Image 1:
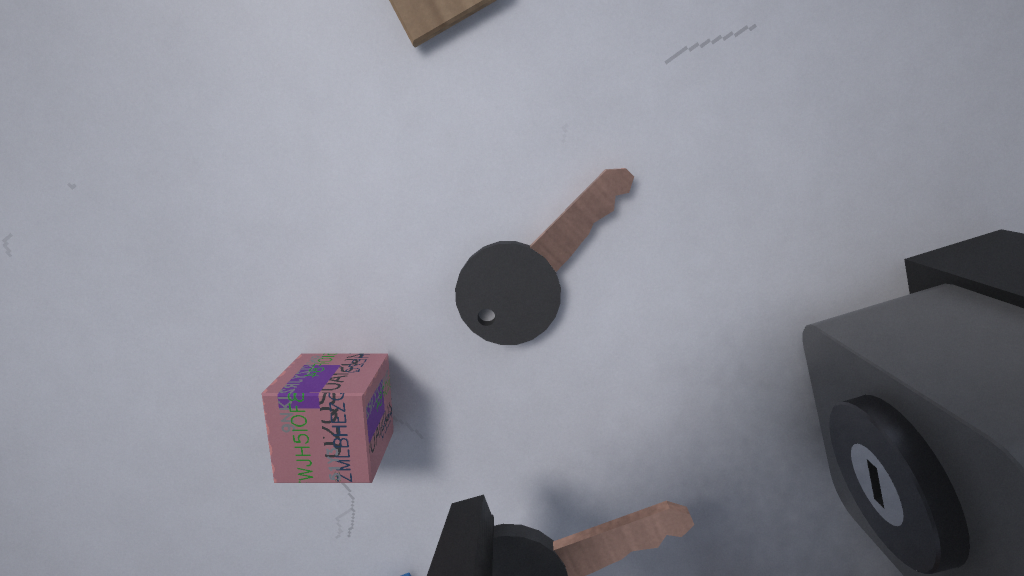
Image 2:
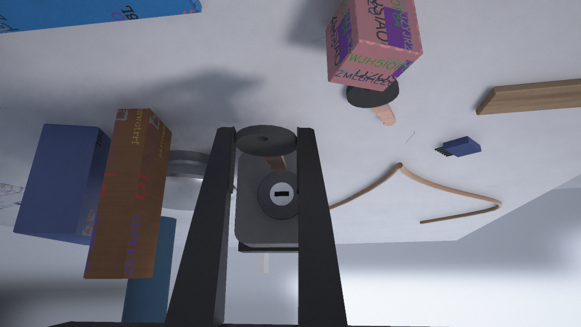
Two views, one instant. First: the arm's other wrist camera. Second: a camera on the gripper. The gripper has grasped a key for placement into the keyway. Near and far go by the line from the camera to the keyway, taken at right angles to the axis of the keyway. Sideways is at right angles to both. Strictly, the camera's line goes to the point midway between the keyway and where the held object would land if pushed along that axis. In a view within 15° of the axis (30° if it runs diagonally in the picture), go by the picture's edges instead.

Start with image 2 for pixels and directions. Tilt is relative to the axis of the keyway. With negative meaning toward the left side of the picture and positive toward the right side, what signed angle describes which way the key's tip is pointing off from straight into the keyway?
+5°

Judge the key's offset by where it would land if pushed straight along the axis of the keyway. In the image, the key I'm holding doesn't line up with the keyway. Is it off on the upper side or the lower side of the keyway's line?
upper

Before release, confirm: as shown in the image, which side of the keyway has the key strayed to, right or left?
Right
